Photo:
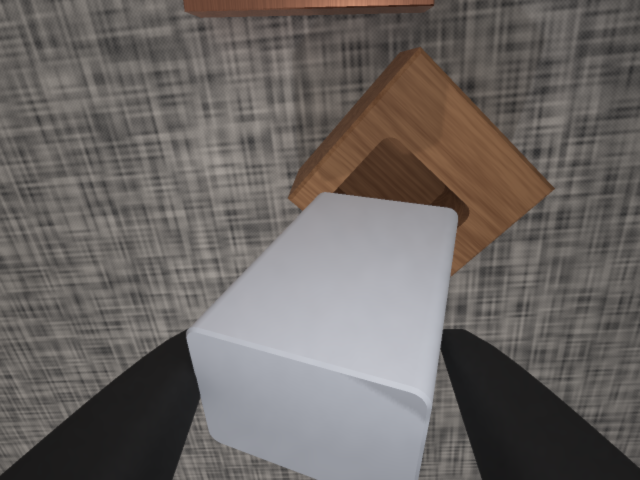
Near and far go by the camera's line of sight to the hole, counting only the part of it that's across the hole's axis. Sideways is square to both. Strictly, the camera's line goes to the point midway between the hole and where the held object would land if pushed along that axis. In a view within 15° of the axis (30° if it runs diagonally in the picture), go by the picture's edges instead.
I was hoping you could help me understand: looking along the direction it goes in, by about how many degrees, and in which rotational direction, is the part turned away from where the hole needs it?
41° counterclockwise

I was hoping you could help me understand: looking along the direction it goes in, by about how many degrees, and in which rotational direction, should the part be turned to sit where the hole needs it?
41° clockwise

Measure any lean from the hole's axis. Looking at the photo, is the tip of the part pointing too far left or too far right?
It's pointing too far right.

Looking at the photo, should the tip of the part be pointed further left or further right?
It should be pointed further left.

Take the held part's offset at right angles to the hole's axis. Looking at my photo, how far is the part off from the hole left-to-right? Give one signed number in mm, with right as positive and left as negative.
-12.4 mm

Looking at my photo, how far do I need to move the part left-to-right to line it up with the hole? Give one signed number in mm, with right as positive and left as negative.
+12.4 mm

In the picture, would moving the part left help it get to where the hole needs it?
No
